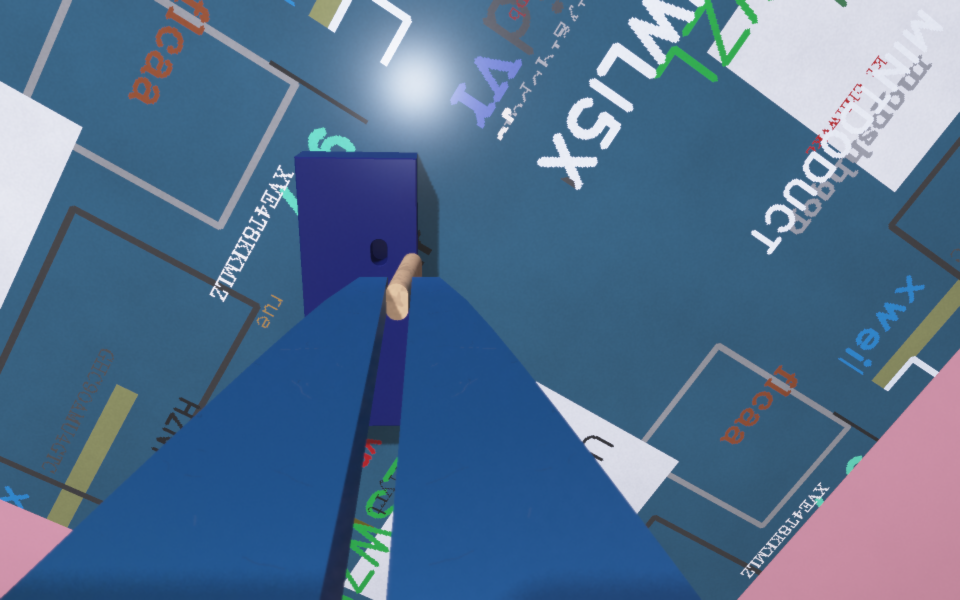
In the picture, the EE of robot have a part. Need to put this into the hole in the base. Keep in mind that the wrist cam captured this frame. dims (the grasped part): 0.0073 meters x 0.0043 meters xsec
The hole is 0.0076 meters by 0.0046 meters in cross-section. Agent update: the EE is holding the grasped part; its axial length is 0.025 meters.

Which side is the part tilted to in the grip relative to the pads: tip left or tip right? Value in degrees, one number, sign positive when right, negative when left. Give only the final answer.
+6
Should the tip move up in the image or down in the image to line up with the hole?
down
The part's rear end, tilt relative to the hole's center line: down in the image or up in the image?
up
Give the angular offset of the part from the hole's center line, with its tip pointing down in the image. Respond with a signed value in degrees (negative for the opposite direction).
+2
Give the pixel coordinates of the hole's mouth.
(379, 252)
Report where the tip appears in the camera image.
(412, 269)
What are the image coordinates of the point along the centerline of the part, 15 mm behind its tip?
(403, 287)
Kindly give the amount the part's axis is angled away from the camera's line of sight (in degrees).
16
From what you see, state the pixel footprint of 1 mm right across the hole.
3.6
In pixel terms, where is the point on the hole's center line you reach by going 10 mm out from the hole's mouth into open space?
(376, 262)
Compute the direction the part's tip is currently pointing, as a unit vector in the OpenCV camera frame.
[0.03, -0.30, 0.95]
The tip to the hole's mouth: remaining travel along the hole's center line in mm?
38 mm
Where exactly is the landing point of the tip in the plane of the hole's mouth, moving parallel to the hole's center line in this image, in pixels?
(415, 230)
